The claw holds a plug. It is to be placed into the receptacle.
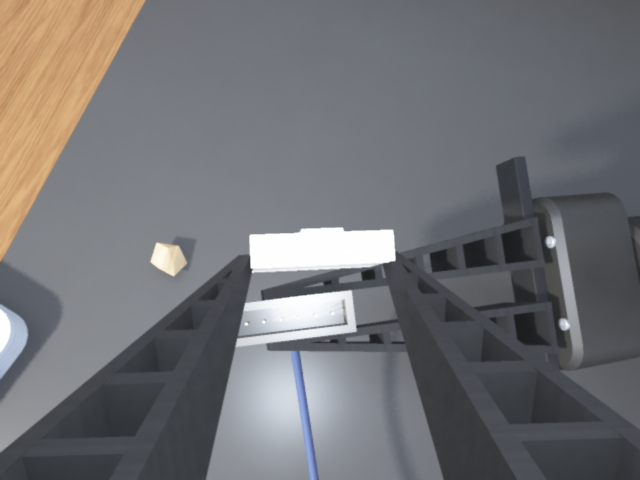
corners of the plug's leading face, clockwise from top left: (250, 246), (367, 241), (369, 266), (252, 272)
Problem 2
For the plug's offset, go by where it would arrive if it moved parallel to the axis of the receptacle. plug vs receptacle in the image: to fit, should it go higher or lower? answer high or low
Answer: low
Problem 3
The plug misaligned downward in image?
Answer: No
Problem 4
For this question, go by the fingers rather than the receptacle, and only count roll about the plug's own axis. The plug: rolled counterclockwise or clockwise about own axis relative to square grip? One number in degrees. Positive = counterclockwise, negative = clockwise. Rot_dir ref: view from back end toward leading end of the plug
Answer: 1
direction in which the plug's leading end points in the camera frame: [-0.15, 0.12, 0.98]
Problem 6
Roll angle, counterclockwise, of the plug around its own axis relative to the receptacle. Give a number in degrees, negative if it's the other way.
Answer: -4
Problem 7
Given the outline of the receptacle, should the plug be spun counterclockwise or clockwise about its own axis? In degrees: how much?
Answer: counterclockwise, 4°
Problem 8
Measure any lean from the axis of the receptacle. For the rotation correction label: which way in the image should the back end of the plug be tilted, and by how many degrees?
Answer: Left, 5°
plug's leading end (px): (311, 256)
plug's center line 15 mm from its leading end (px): (317, 252)
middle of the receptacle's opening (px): (289, 318)
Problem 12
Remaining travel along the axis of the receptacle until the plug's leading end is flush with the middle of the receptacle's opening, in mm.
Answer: Hard to tell when looking along the axis: roughly 3 to 22 mm. A look from the side would help.
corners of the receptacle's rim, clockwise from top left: (230, 312), (344, 299), (347, 324), (233, 339)
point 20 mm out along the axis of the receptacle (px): (290, 322)
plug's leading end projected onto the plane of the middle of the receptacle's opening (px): (309, 258)
